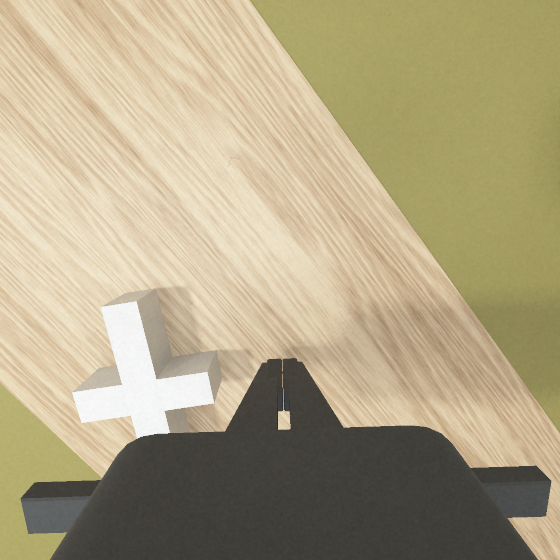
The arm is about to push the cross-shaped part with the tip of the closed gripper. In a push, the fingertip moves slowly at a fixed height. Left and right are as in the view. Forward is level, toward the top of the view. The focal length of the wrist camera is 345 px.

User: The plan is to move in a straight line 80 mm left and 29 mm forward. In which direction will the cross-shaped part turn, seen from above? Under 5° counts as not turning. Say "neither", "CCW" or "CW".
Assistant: CCW
